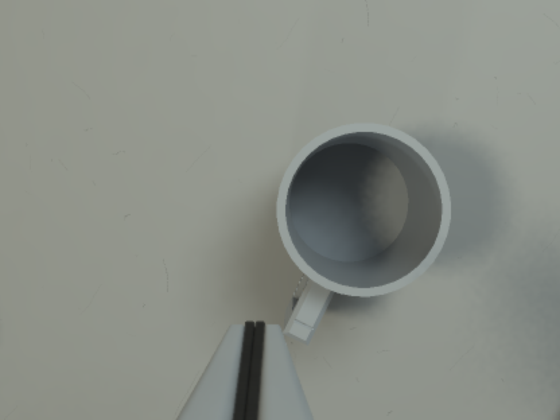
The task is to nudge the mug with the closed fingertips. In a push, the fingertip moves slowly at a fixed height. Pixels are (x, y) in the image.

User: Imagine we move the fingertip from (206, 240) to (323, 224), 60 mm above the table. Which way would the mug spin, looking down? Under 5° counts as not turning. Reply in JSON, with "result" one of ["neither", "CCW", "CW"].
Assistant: {"result": "neither"}
